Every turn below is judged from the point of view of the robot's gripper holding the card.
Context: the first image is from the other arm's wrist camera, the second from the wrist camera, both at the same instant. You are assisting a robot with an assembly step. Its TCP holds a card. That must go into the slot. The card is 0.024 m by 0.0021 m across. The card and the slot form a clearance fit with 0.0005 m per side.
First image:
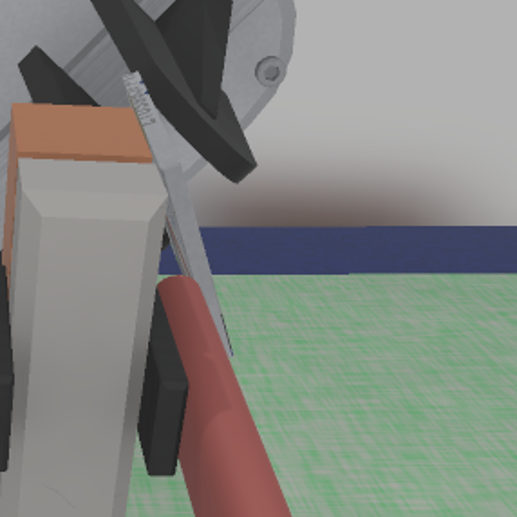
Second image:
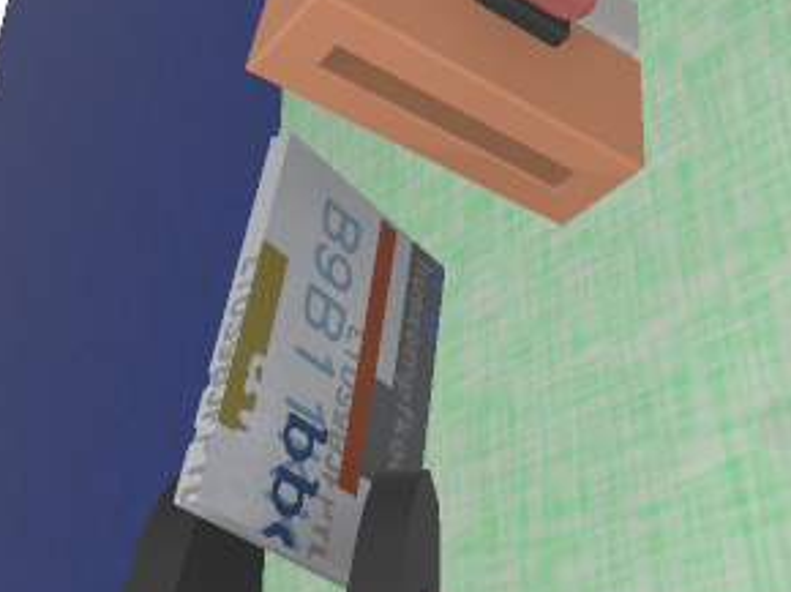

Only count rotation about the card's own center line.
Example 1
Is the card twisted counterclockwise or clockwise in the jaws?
counterclockwise
